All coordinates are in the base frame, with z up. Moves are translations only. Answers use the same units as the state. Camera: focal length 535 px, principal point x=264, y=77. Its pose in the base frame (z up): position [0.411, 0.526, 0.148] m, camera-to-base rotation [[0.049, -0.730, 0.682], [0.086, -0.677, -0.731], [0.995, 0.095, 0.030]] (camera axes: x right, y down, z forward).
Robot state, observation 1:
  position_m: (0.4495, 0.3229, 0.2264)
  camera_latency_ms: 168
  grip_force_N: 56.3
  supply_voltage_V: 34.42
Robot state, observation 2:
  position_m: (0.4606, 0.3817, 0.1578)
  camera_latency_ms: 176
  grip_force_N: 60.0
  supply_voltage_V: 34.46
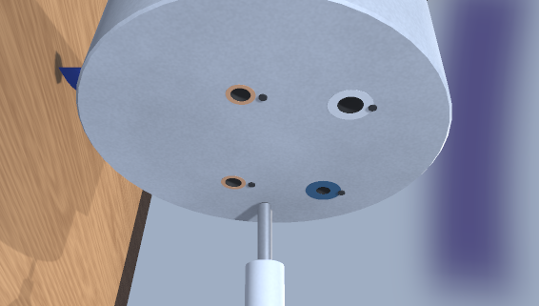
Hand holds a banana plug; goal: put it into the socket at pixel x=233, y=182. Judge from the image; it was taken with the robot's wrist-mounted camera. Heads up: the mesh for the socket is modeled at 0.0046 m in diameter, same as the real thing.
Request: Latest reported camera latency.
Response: 176 ms

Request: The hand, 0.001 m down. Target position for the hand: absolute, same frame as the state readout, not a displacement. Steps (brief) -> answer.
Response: Now at (0.4606, 0.3817, 0.1578)
Move by (0.0000, 0.0000, -0.0010)
x: 0.4606 + 0.0000 = 0.4606
y: 0.3817 + 0.0000 = 0.3817
z: 0.1578 - 0.0010 = 0.1568
Answer: (0.4606, 0.3817, 0.1568)

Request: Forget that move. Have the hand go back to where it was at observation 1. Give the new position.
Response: (0.4495, 0.3229, 0.2264)

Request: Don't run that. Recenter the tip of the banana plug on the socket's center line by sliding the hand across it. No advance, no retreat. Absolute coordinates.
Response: (0.4606, 0.3913, 0.1482)
